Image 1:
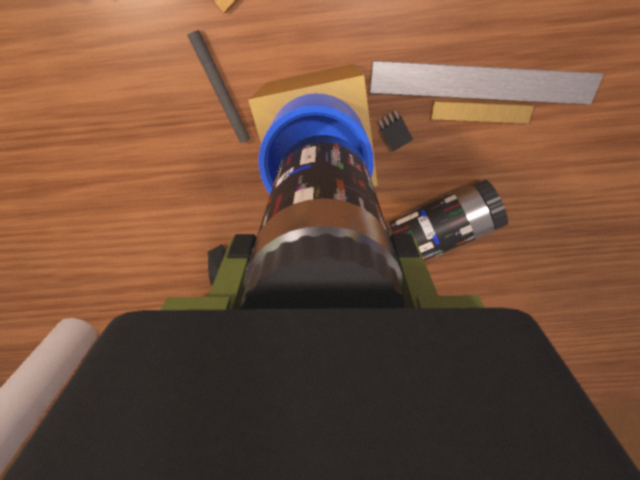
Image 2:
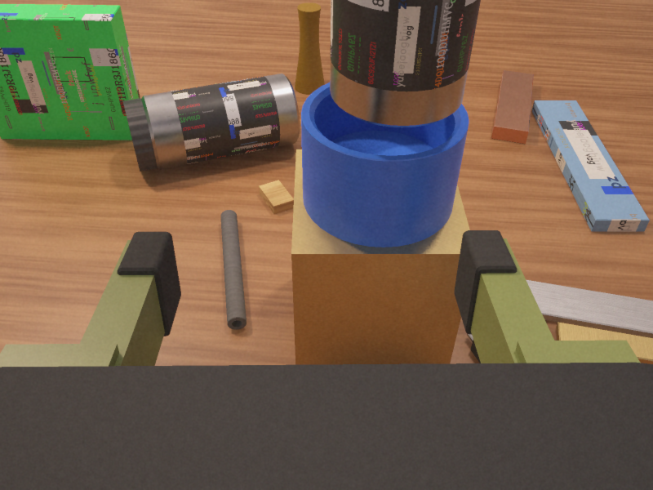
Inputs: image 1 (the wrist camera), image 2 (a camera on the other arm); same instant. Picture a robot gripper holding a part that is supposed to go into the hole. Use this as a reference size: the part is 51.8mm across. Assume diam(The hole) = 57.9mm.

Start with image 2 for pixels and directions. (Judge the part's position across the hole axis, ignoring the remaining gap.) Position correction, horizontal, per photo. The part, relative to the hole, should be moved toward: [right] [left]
Left
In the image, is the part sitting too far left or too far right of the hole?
Right
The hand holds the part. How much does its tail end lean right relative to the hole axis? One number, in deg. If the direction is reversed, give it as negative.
0
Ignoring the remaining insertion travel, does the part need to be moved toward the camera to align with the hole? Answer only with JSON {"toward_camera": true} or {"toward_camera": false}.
{"toward_camera": false}
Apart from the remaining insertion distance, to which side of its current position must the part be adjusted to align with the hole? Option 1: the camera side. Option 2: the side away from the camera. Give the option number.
2
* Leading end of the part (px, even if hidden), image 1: (323, 179)
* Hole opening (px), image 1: (316, 166)
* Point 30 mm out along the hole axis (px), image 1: (315, 186)
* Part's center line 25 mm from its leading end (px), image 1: (323, 197)
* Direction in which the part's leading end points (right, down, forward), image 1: [-0.01, -0.52, 0.85]
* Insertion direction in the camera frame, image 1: [-0.01, -0.52, 0.85]
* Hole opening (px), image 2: (384, 112)
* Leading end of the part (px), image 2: (395, 94)
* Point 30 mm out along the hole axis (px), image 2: (390, 42)
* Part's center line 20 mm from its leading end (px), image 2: (400, 46)
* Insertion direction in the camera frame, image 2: [-0.01, 0.74, 0.68]
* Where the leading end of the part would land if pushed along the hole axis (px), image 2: (393, 118)
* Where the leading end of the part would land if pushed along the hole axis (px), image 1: (323, 173)
